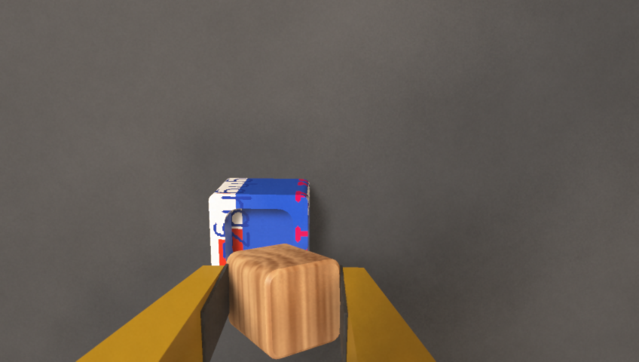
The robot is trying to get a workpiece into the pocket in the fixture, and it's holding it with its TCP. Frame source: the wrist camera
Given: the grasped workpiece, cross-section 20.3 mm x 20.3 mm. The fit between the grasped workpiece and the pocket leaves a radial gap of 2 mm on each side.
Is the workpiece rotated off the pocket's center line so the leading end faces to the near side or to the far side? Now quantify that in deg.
21° to the far side
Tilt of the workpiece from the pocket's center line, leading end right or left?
Left
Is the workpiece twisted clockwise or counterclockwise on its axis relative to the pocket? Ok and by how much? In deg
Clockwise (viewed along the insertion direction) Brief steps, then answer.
Across its leading end, its midline runs from (259, 250) to (262, 315)
Matched to the pocket, that would run from (259, 250) to (262, 315)
So it's rolled about 0°
Answer: 0°
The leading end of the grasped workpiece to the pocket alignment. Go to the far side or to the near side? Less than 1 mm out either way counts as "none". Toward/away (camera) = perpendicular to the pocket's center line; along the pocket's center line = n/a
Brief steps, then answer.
Leading end at (261, 283), pocket at (259, 241)
Gap along the axis ≈ 36.0 mm
Pushed straight in, it lands at (274, 237)
Its miss has a component of 8.6 px to the near side
Scale that way ≈ 2.65 px/mm
Offset = 8.6 / 2.65 = 3.2 mm
Answer: Far side
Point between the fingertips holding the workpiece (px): (284, 288)
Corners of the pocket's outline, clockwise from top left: (223, 208), (293, 209), (293, 273), (226, 272)
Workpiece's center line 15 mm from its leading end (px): (287, 297)
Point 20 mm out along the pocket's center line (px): (250, 264)
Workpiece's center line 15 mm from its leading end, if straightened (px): (252, 310)
